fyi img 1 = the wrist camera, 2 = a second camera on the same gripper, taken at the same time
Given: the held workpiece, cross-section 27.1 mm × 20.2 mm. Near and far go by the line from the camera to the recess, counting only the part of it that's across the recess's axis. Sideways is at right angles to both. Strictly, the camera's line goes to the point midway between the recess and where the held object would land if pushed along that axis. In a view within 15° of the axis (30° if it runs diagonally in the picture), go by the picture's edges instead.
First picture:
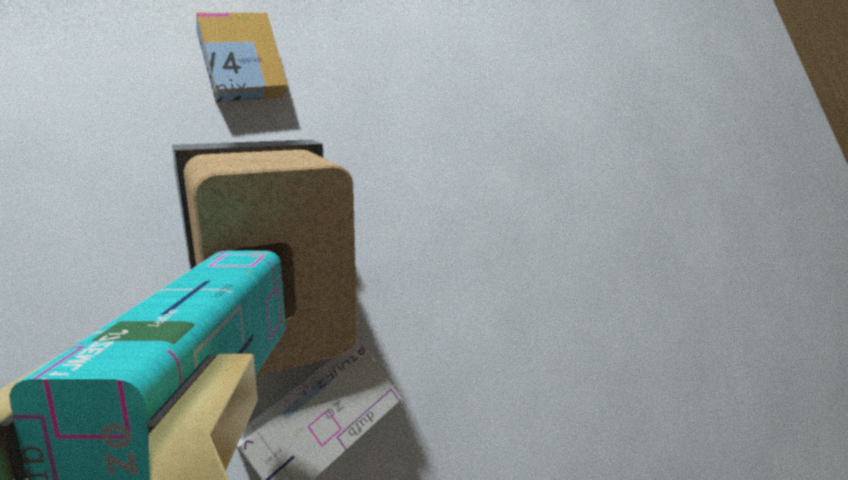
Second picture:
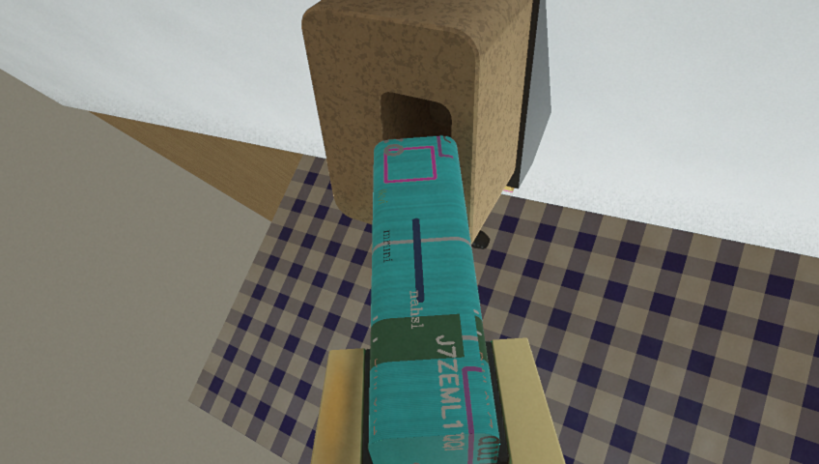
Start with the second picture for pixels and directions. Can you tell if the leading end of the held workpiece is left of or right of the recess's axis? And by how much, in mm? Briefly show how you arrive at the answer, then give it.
Tip at (417, 180), recess at (416, 143)
Gap along the axis ≈ 11.4 mm
Pushed straight in, it lands at (436, 156)
Its miss has a component of 23.9 px right
Scale that way ≈ 3.74 px/mm
Offset = 23.9 / 3.74 = 6.4 mm
So: 6.4 mm right
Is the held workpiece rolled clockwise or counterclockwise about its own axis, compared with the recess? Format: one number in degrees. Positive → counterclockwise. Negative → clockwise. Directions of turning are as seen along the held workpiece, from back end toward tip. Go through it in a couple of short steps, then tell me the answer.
Across its tip, its midline runs from (378, 183) to (457, 177)
Matched to the recess, that would run from (378, 183) to (457, 177)
So it's rolled about 0°
So: 0
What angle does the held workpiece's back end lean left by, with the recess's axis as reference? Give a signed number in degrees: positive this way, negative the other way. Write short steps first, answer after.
Tip at (417, 180)
50 mm back along its center line: (428, 355)
If it were straight, that would be at (305, 326)
The difference has a component of 112.0 px right
At about 5.1 px/mm, that's 112.0 / 5.1 = 22.0 mm
Its back end leans asin(22.0 / 50) = 26° that way, so its tip points left
So: -26
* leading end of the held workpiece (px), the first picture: (249, 295)
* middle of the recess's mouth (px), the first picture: (262, 285)
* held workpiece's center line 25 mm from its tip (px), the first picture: (213, 331)
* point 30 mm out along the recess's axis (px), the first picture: (285, 325)
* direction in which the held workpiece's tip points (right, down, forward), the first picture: [0.00, -0.24, 0.97]
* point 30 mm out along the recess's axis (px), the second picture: (359, 211)
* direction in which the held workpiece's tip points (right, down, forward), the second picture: [-0.03, -0.74, 0.67]
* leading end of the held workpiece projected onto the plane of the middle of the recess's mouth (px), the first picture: (242, 281)
